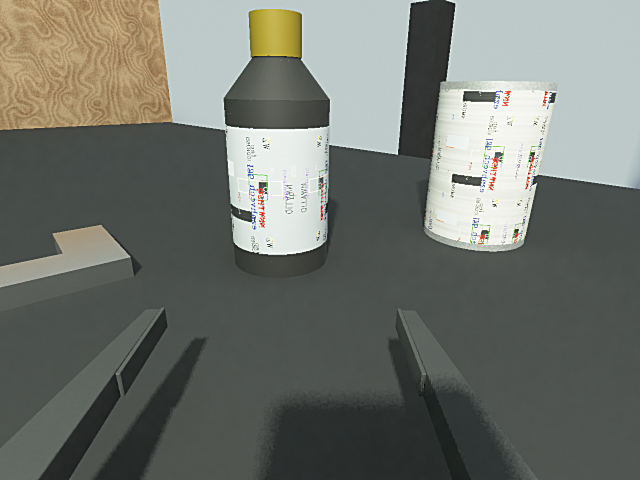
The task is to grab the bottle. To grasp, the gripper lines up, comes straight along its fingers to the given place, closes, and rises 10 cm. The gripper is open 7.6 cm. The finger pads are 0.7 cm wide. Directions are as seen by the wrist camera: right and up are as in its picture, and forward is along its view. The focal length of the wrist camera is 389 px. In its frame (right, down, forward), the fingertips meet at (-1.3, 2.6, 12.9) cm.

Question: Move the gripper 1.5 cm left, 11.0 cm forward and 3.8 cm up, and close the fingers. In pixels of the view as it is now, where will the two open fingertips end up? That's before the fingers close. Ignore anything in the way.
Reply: (213, 218) and (337, 220)

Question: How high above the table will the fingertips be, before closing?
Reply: 2.9 cm

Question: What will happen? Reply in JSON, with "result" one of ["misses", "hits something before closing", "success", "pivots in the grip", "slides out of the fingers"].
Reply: {"result": "success"}
